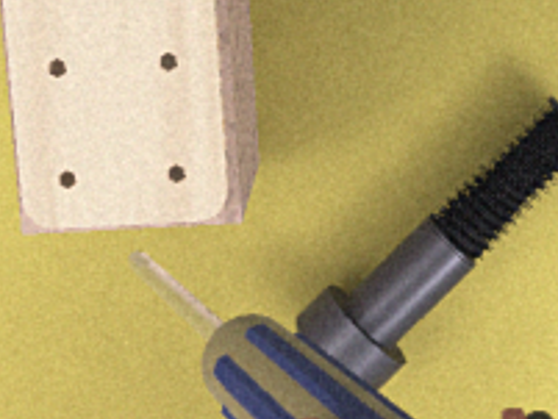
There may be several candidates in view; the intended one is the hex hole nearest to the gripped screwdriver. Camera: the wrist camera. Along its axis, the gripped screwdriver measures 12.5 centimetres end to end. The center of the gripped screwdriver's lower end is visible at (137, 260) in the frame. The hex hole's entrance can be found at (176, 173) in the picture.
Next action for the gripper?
Tilt the gripped screwdriver's rear end 21° to the left, pivoting on its leading end. Shift the gripped screwdriver 1.9 mm to the left and 0.8 mm toward the top of the picture. Then push it straight in.
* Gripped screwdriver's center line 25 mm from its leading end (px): (174, 294)
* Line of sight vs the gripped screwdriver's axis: 18°
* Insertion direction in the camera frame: [0.02, -0.17, 0.98]
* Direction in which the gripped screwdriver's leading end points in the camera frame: [-0.34, -0.14, 0.93]
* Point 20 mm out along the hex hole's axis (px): (166, 190)
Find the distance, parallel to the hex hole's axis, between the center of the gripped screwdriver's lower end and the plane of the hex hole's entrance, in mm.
Hard to tell from nearly end-on: roughly 50 to 82 mm. A side view would settle it.
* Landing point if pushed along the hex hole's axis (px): (185, 177)
